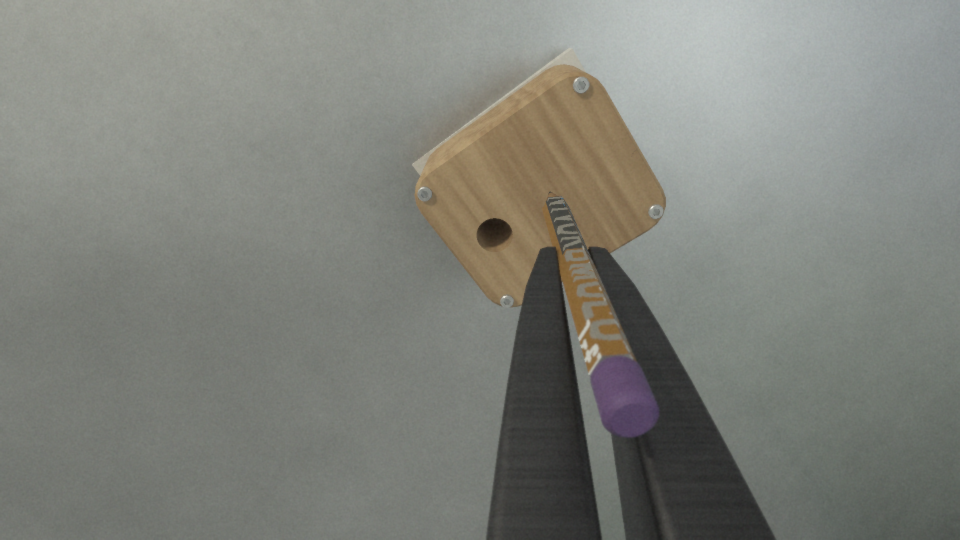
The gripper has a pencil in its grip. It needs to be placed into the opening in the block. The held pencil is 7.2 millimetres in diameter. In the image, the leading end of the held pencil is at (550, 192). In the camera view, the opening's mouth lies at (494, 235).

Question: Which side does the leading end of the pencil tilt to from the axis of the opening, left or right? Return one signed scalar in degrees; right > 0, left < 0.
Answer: 0.0

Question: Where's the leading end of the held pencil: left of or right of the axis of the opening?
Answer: Right

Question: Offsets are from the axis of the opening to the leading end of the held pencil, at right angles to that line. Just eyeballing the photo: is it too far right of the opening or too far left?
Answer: It's too far right.

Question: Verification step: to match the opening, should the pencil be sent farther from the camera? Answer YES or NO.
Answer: YES

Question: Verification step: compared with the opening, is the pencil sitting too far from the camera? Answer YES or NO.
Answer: NO
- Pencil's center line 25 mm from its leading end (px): (560, 222)
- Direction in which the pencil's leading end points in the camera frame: [0.02, -0.42, 0.91]
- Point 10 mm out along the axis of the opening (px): (494, 246)
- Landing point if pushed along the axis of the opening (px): (544, 177)
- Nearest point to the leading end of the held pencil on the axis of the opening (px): (495, 254)
